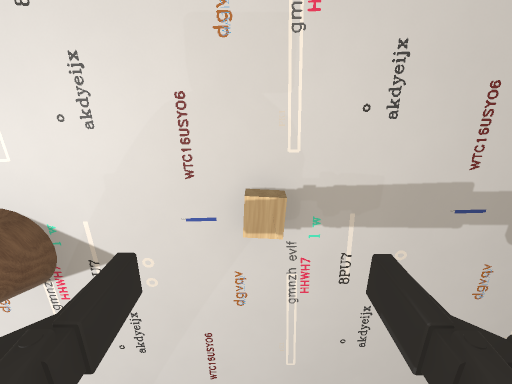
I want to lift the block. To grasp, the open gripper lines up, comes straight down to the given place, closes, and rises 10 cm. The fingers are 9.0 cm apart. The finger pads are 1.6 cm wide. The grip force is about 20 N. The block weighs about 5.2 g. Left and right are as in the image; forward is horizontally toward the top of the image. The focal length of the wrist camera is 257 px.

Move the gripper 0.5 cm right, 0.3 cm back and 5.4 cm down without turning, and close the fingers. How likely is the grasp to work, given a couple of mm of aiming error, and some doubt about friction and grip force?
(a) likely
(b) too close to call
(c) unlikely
b
